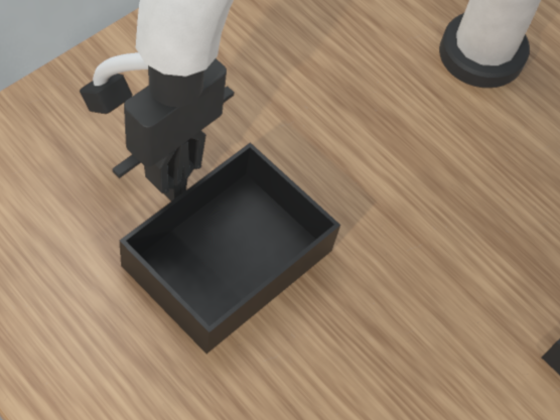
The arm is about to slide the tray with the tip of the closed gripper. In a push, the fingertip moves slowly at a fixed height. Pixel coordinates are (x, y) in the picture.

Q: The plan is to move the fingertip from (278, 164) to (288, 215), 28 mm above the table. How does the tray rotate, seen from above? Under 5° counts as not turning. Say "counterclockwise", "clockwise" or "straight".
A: clockwise
